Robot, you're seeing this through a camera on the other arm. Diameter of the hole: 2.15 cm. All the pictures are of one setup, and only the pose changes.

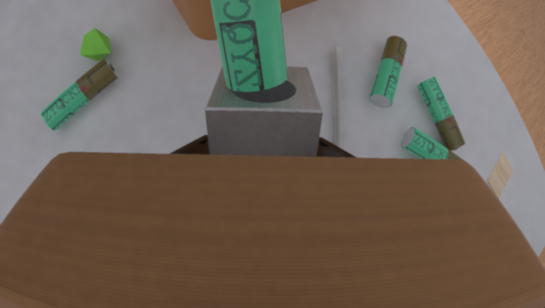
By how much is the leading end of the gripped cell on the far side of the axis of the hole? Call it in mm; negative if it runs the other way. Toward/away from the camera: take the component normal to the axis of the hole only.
+3

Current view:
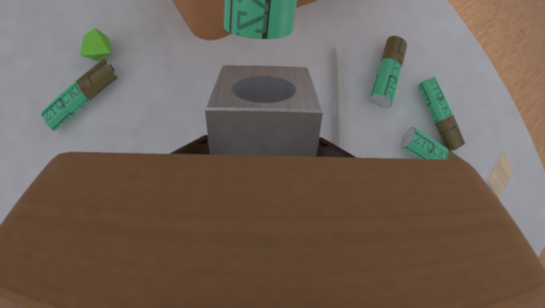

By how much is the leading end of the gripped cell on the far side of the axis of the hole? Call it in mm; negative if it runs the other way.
0

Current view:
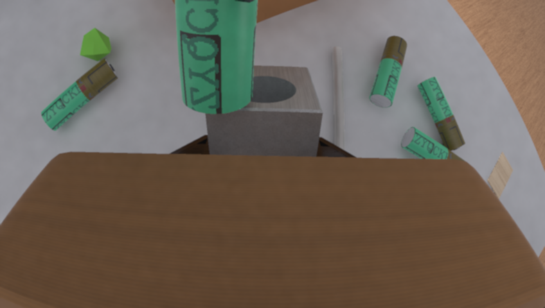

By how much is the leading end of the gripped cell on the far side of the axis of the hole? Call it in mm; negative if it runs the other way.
-10

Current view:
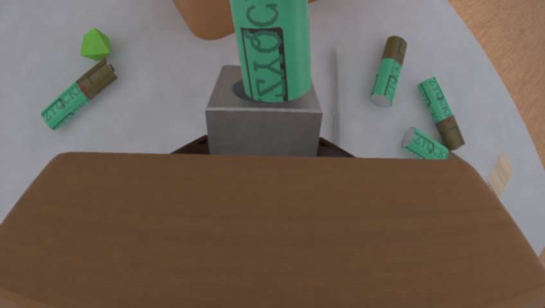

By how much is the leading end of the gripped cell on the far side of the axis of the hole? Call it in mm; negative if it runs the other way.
-4

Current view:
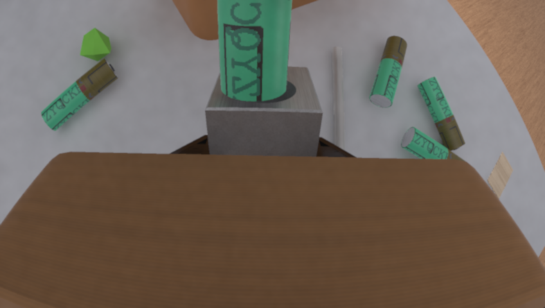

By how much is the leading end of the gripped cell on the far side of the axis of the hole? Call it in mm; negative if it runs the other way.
-3

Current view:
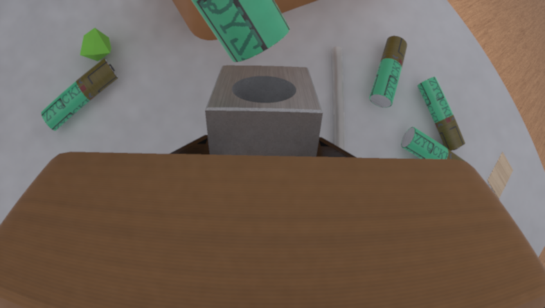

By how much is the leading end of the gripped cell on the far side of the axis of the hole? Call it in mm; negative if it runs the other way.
+2

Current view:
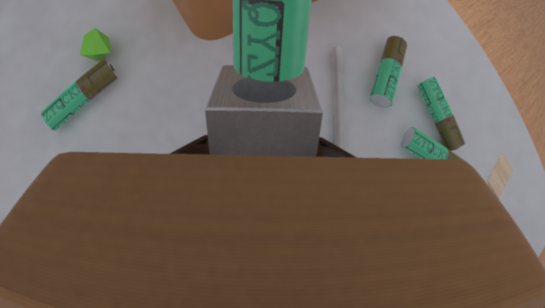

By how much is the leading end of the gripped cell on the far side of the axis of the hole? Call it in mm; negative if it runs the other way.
-6

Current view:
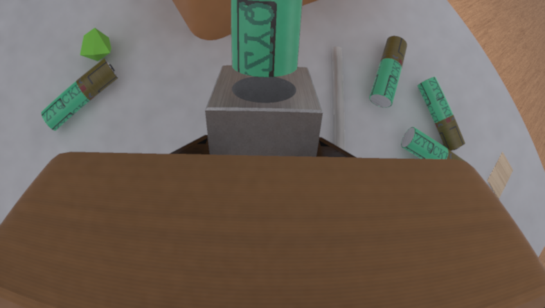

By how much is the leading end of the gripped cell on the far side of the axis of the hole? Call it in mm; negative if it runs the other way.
0
